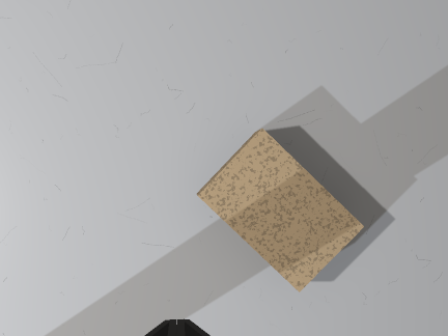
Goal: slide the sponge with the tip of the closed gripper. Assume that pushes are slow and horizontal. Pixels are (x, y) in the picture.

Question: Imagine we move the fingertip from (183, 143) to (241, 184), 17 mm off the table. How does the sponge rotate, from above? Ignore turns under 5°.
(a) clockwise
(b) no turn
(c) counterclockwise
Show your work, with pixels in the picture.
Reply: In the picture, it goes mostly right.
The center of mass is at (276, 209).
The push's line passes through the center of mass.
Pushing right, through the center of mass, slides it with almost no turn.
Answer: b
